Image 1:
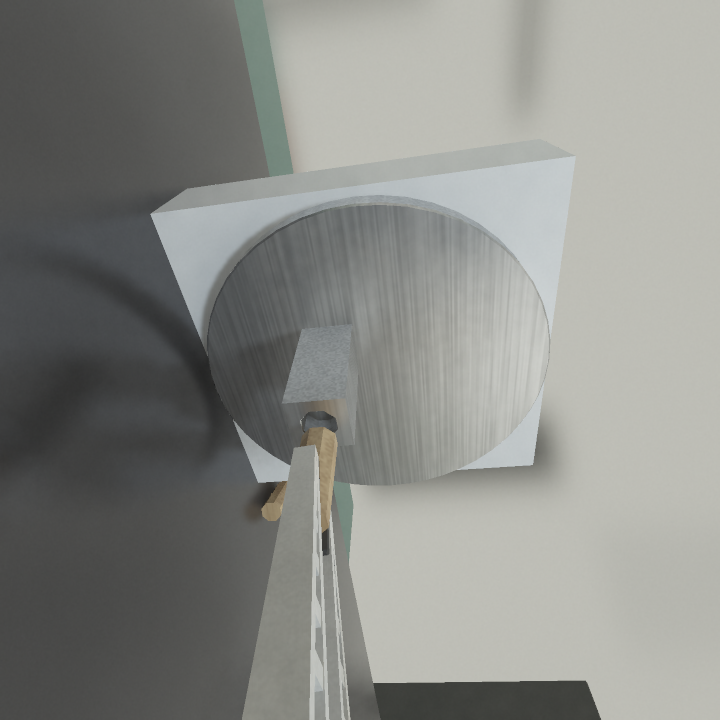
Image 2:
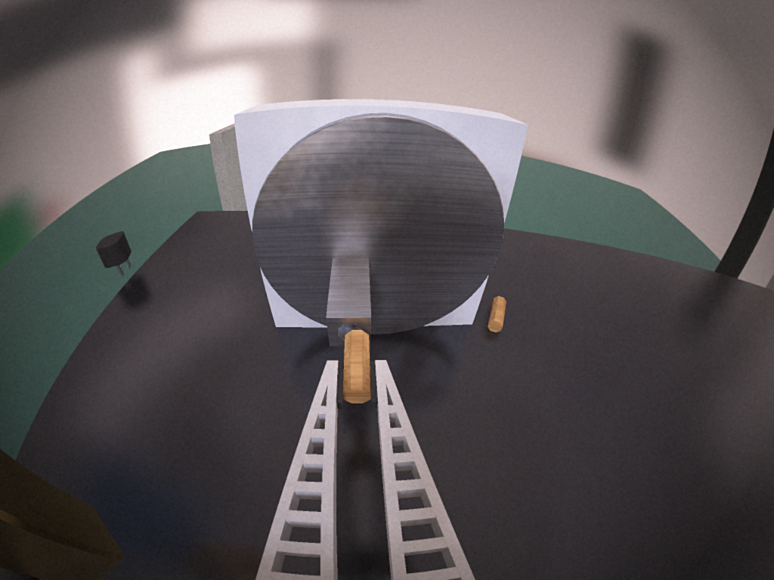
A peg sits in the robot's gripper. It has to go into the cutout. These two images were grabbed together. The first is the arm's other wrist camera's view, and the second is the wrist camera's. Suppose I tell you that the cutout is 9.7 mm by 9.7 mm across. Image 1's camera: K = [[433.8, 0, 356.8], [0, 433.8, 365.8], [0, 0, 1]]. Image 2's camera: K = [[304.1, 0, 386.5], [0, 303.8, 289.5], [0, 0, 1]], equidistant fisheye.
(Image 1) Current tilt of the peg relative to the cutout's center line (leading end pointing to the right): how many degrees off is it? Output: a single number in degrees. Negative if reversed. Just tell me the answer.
0

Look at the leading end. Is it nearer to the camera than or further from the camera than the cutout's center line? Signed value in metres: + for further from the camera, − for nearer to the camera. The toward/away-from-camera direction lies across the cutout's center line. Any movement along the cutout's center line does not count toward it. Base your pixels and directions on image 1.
0.0030
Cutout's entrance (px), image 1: (319, 424)
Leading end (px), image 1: (319, 439)
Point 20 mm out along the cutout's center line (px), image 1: (310, 481)
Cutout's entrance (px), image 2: (349, 332)
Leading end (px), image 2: (357, 338)
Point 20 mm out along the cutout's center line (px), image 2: (348, 373)
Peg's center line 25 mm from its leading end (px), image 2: (356, 392)
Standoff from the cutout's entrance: 0.0027 m
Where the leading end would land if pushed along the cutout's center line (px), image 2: (357, 332)
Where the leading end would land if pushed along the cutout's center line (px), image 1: (320, 433)
